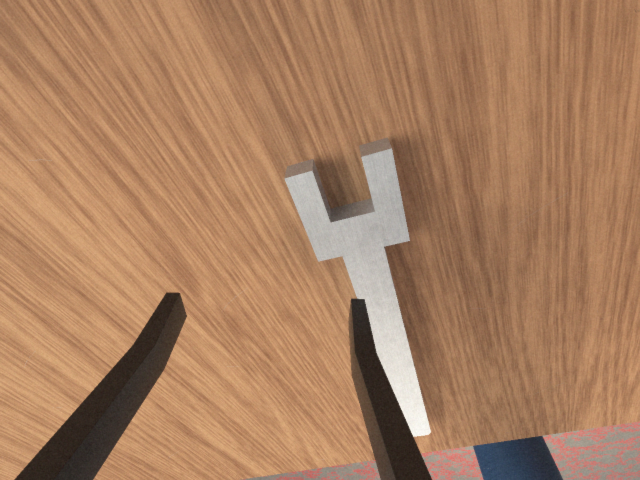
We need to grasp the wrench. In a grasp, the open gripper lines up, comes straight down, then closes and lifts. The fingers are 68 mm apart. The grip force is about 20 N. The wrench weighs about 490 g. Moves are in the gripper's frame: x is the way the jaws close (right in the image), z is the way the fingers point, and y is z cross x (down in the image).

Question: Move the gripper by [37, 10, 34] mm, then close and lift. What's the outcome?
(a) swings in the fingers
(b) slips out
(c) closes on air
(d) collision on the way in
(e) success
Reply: a

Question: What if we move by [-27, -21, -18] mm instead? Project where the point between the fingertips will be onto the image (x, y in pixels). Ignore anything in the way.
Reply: [174, 302]

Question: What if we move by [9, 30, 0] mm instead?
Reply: [289, 352]

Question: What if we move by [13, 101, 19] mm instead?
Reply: [302, 395]

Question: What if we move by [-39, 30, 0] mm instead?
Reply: [187, 350]

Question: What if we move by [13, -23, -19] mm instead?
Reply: [294, 304]

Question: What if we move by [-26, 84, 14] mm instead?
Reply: [235, 385]

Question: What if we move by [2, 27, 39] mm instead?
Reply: [284, 287]

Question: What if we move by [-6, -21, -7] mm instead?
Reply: [244, 281]
